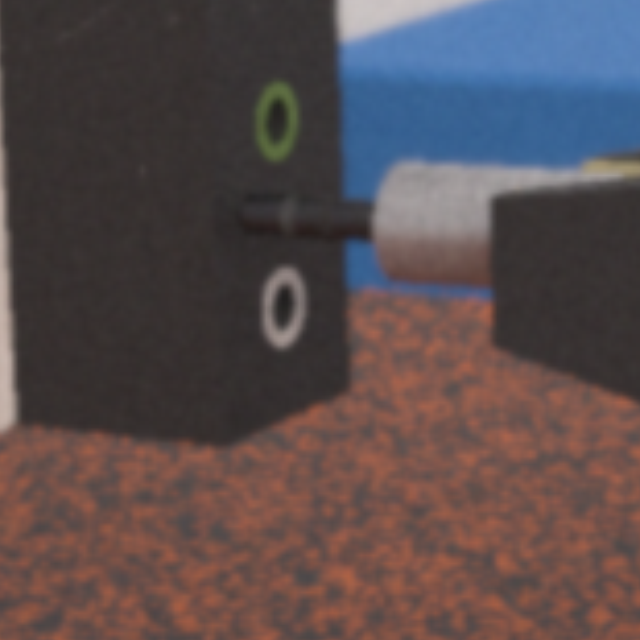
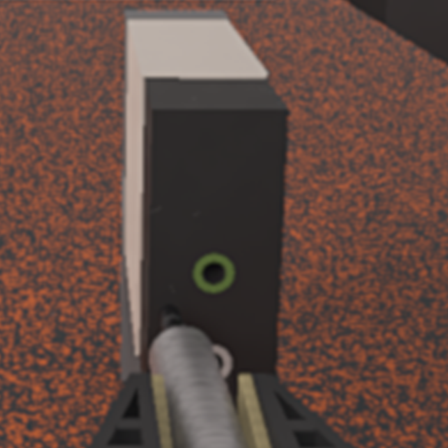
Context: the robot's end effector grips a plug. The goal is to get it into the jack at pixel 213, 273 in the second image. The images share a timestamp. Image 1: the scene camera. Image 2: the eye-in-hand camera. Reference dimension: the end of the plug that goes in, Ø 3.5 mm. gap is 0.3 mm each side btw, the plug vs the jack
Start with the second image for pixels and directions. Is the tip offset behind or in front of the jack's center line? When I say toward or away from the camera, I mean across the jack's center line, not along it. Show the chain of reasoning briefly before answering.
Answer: The second image: tip at [168, 313], jack at [213, 273]
The first image: tip at [245, 213], jack at [276, 121]
Let g be the gap along the axis, d the offset away from the second image's camera, and s the offset to the right in the second image
s ≈ -8.6 mm
In the second image it looks 4.0 mm out along the axis: 0.43 g + 0.9 d + 0.05 s = 4.0
In the first image it looks -2.1 mm out along the axis: 0.86 g + 0.22 d + 0.46 s = -2.1
Solving: g = 1.0 mm, d = 4.4 mm
=> Behind

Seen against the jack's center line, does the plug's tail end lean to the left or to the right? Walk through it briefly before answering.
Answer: Tip at [168, 313]
30 mm back along its center line: [199, 417]
If it were straight, that would be at [187, 417]
The difference has a component of 11.7 px to the right
At about 7.56 px/mm, that's 11.7 / 7.56 = 1.5 mm
Its tail end leans asin(1.5 / 30) = 3° that way, so its tip points to the left
=> Right
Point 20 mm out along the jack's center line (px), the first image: [492, 134]
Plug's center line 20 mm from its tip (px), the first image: [468, 227]
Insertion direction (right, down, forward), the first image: [-0.80, -0.09, 0.59]
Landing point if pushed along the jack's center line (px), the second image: [168, 310]
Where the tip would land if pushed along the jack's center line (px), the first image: [234, 213]

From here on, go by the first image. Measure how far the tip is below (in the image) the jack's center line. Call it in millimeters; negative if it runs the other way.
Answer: +7.7

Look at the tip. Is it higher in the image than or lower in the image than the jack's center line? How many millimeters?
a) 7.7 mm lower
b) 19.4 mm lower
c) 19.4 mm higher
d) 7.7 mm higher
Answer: a
